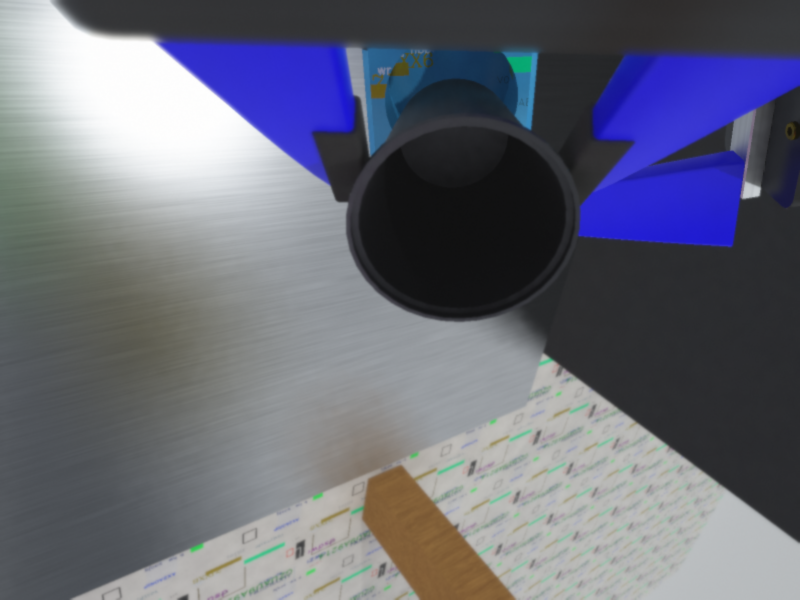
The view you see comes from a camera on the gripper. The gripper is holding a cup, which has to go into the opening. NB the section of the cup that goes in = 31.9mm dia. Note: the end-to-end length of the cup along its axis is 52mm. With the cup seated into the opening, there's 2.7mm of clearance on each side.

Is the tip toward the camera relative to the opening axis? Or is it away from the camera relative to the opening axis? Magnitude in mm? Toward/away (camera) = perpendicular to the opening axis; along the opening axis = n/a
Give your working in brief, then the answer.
Tip at [453, 137], opening at [451, 101]
Gap along the axis ≈ 6.9 mm
Pushed straight in, it lands at [452, 127]
Its miss has a component of 26.0 px away from the camera
Scale that way ≈ 3.45 px/mm
Offset = 26.0 / 3.45 = 7.5 mm
So: away, 7.5 mm
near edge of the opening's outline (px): [444, 31]
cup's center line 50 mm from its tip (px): [461, 226]
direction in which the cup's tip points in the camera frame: [0.04, -0.60, 0.80]
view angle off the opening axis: 18 deg
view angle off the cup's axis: 21 deg
